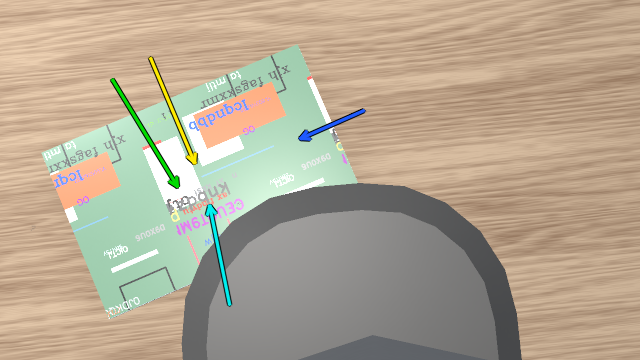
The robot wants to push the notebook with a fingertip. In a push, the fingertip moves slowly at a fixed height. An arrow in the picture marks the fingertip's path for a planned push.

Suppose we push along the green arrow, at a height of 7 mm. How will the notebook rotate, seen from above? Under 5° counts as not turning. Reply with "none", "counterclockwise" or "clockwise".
counterclockwise
